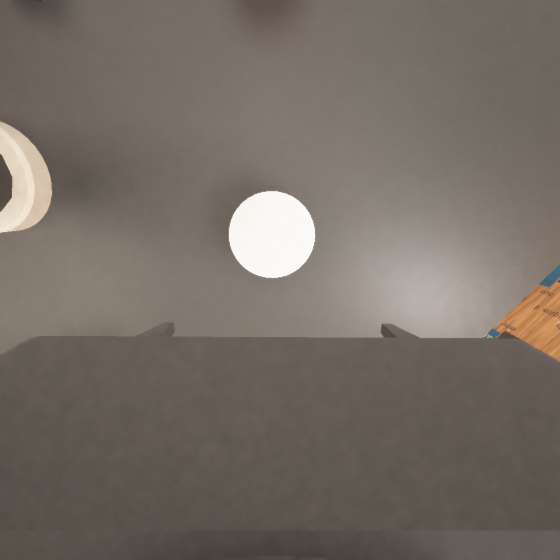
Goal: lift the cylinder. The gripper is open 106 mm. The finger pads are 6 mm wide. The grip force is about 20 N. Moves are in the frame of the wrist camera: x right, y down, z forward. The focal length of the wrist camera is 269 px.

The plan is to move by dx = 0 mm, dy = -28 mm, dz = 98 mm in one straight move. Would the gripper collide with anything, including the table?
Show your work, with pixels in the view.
Path of the gripper's tip: (278, 327) to (278, 275)
Height above the table: 119 mm to 17 mm
Nothing is in the way.
Answer: No.
